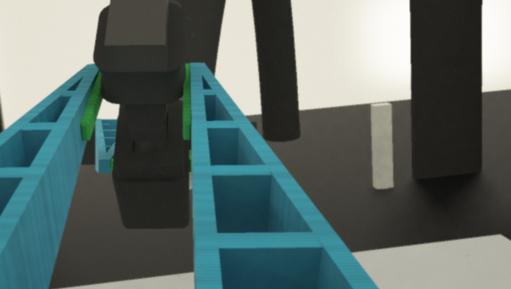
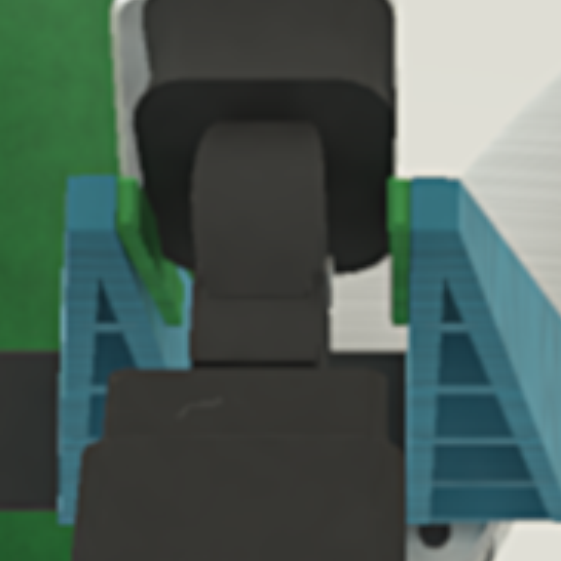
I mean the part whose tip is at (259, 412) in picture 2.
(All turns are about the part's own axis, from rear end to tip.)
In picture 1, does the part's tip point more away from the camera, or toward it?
Away
